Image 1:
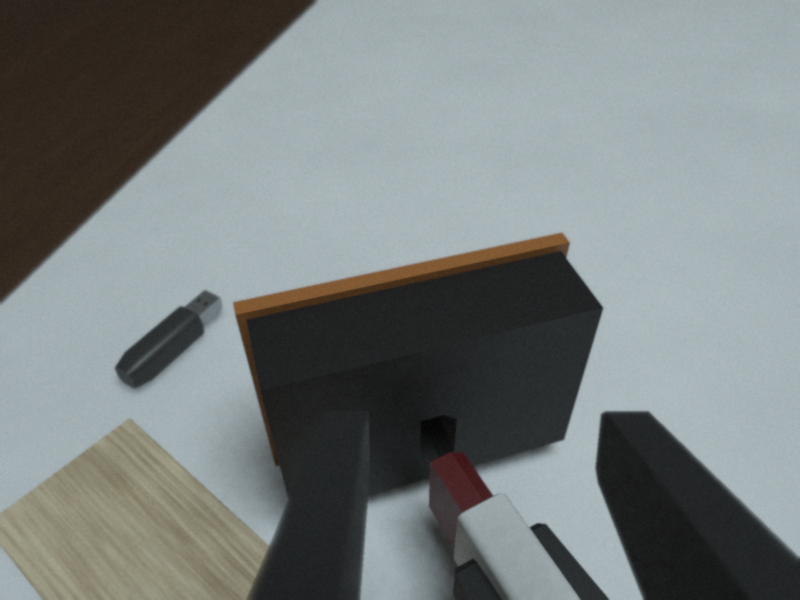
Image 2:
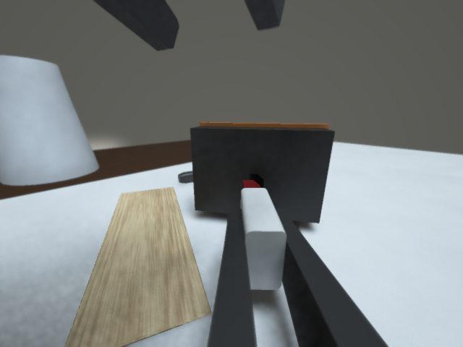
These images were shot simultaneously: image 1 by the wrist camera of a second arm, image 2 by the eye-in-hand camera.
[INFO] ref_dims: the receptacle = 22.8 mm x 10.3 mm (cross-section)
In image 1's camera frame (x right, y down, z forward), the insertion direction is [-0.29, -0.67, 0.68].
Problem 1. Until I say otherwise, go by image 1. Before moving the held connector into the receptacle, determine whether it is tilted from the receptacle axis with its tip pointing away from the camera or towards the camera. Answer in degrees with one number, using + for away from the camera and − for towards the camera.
-3
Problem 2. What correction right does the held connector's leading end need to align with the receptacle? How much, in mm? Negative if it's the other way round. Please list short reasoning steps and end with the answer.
Tip at (445, 476), receptacle at (437, 440)
Gap along the axis ≈ 11.0 mm
Pushed straight in, it lands at (431, 442)
Its miss has a component of 6.3 px left
Scale that way ≈ 3.65 px/mm
Offset = 6.3 / 3.65 = 1.7 mm
Answer: 1.7
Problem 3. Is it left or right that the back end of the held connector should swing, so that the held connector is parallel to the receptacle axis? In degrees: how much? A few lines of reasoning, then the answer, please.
Tip at (445, 476)
30 mm back along its center line: (511, 577)
If it were straight, that would be at (489, 586)
The difference has a component of 23.6 px right
At about 4.3 px/mm, that's 23.6 / 4.3 = 5.5 mm
Its back end leans asin(5.5 / 30) = 11° that way, so its tip points left
Answer: 11° left
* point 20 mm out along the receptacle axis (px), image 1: (464, 504)
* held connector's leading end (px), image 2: (250, 197)
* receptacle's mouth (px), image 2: (255, 190)
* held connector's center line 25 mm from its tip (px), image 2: (255, 219)
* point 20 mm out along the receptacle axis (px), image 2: (252, 204)
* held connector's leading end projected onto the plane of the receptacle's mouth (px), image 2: (252, 190)
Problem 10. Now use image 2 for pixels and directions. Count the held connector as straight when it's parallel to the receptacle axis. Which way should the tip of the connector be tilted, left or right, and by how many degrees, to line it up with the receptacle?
Right, 11 degrees
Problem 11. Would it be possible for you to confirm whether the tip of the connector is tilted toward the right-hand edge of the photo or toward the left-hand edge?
It is tilted toward the left-hand edge.
